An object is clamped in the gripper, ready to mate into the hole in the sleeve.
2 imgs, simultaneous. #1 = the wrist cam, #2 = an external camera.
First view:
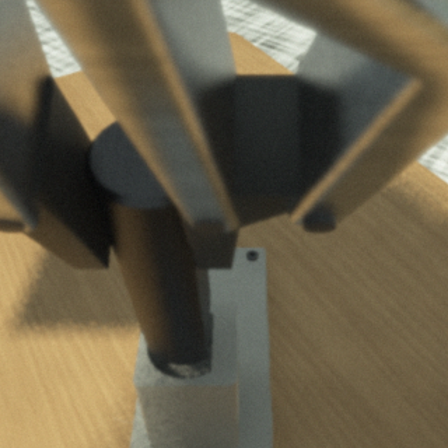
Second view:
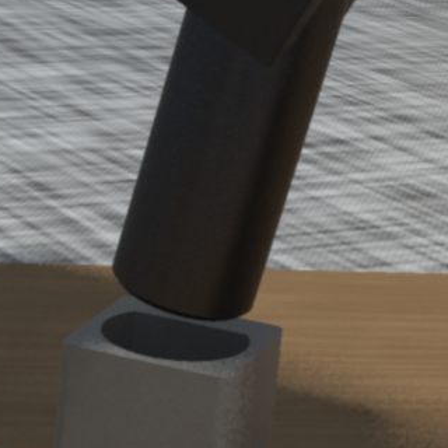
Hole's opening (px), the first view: (188, 341)
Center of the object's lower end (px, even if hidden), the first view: (185, 327)
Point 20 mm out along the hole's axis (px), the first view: (182, 296)
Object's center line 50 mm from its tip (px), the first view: (163, 217)
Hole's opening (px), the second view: (175, 334)
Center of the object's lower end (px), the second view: (180, 291)
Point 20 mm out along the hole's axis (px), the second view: (187, 210)
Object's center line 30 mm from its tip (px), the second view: (235, 110)
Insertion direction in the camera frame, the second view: [-0.10, 0.96, 0.27]
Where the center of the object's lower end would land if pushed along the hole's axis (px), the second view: (176, 335)
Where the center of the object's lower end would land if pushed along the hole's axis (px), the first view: (187, 342)
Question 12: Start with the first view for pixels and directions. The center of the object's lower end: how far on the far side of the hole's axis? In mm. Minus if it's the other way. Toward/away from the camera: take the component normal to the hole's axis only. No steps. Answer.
-0.2
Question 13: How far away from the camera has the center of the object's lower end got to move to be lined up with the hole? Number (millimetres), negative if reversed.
0.2
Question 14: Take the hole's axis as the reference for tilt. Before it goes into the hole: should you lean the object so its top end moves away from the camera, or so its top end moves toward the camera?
away
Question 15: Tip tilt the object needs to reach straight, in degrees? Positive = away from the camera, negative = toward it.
-10.7°
